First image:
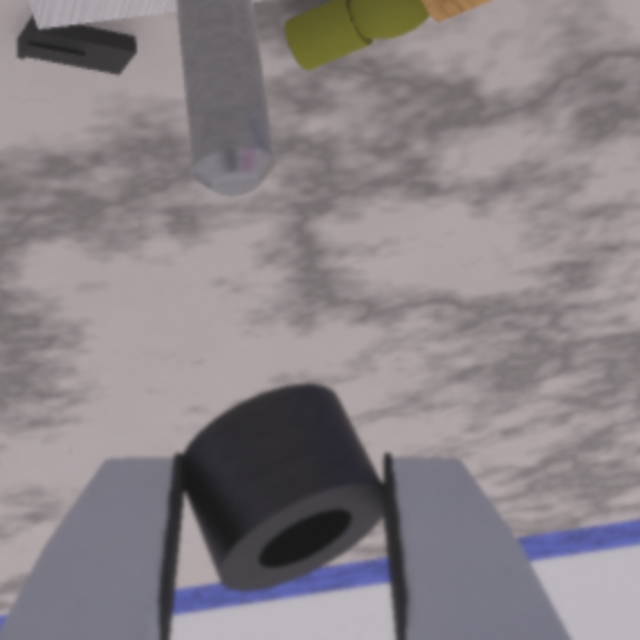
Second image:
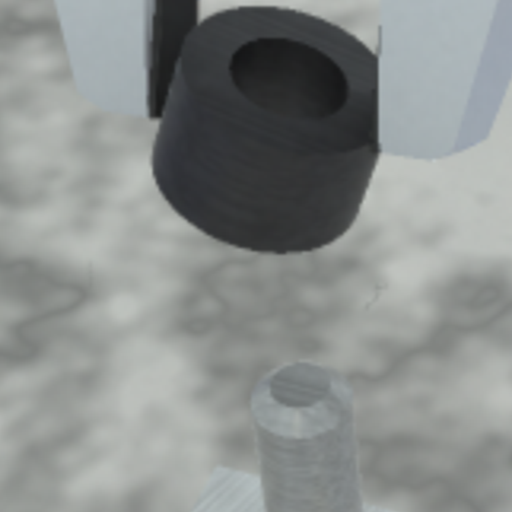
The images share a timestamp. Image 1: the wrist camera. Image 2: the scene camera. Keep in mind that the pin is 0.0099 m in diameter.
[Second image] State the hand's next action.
Tilt the held ring's rear end 19° left, pivoting on its leading end. Shift the held ring 2 mm right and 2 mm farther from the camera. Then guide it straight on.
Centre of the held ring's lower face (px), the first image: [259, 436]
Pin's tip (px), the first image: [236, 183]
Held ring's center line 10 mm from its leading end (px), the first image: [298, 522]
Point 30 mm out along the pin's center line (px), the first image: [266, 440]
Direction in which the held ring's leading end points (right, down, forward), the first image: [-0.40, -0.65, 0.64]
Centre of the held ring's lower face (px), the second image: [256, 179]
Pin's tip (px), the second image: [300, 385]
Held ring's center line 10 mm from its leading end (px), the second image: [284, 94]
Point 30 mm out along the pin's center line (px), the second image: [273, 152]
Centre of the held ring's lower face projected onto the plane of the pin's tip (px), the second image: [283, 401]
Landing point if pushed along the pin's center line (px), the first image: [231, 194]
